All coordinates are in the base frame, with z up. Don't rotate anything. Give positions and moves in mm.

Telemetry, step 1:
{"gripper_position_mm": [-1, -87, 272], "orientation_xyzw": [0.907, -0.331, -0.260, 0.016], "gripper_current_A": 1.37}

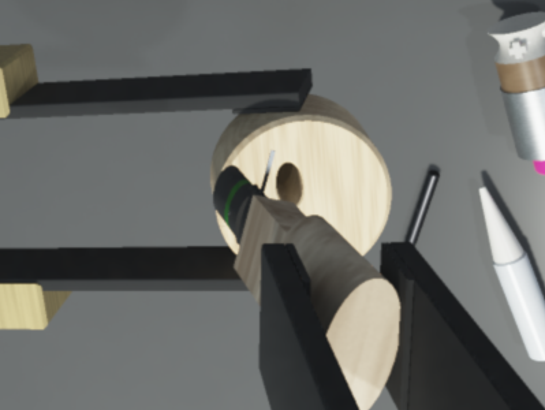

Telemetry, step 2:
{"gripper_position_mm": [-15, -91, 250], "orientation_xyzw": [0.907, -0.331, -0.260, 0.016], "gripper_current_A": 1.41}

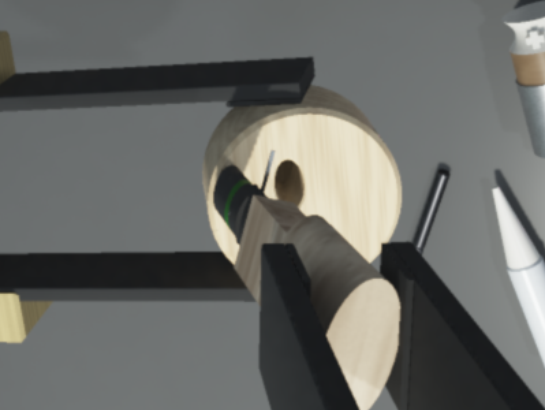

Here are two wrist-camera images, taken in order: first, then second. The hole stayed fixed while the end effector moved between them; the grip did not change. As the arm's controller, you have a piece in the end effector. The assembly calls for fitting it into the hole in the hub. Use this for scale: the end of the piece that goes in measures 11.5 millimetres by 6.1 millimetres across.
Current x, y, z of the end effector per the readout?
[-15, -91, 250]
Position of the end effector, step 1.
[-1, -87, 272]
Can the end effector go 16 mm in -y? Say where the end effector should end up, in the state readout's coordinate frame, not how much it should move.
[-15, -107, 250]
